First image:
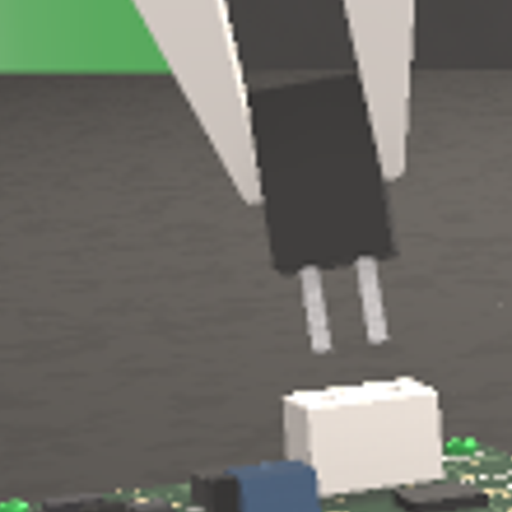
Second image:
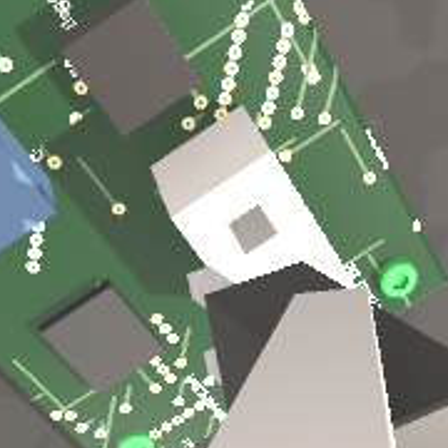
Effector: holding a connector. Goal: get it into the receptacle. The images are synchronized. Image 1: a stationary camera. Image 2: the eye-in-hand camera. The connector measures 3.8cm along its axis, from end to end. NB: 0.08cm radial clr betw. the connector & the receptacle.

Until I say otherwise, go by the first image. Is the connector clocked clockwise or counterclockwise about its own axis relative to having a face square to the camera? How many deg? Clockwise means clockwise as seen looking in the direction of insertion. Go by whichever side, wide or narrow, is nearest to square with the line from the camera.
Can't tell exactly from this view: probably between 11° clockwise and 18° counterclockwise. A closer look or another angle would help.

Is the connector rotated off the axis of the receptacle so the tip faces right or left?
right

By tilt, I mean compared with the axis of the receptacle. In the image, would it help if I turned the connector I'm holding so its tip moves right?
No

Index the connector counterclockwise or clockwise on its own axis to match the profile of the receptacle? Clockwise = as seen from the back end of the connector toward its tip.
counterclockwise

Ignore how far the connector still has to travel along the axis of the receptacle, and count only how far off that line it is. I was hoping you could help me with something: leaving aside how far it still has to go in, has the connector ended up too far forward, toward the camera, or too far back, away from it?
forward

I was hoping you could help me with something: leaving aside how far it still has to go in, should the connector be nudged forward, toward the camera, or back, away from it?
back

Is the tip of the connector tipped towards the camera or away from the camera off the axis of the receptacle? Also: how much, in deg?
15° towards

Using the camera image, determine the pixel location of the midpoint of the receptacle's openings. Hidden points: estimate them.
(359, 392)

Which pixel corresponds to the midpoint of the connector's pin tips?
(350, 346)

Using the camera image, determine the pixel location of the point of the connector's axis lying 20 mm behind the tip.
(328, 207)

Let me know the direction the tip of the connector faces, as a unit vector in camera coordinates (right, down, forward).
[0.15, 0.97, -0.20]

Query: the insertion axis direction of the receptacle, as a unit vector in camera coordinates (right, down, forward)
[0.08, 0.99, 0.07]

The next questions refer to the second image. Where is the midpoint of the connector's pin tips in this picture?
(209, 321)

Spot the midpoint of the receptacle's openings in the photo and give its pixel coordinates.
(273, 261)

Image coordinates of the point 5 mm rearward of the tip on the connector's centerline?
(233, 340)

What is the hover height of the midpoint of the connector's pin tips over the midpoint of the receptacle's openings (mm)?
8

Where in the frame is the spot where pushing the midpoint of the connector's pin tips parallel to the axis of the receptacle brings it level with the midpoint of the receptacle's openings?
(193, 280)

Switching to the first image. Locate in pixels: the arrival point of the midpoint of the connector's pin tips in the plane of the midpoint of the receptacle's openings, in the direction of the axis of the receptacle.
(355, 403)
